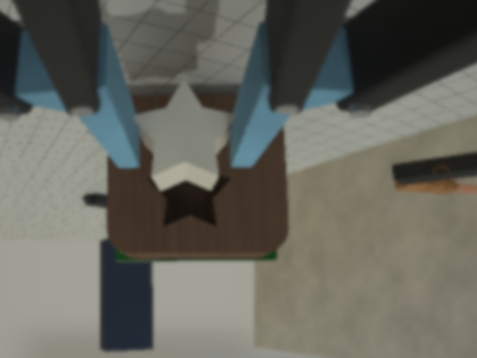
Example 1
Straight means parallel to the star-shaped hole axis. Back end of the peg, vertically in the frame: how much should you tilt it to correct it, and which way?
7.4°, up
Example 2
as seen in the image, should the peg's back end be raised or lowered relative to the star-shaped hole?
it should be raised.
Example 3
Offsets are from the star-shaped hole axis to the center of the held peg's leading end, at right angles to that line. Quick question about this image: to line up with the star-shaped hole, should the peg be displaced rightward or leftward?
It should be displaced rightward.
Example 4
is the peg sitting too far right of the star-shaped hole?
no
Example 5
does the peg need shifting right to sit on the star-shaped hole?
yes
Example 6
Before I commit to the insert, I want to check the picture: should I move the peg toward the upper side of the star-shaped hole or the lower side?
Move it toward the lower side in the picture.
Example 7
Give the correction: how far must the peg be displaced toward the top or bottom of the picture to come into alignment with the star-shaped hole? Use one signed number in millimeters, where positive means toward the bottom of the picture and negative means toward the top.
+8 mm
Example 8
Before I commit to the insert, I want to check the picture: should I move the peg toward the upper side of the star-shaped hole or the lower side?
Move it toward the lower side in the picture.
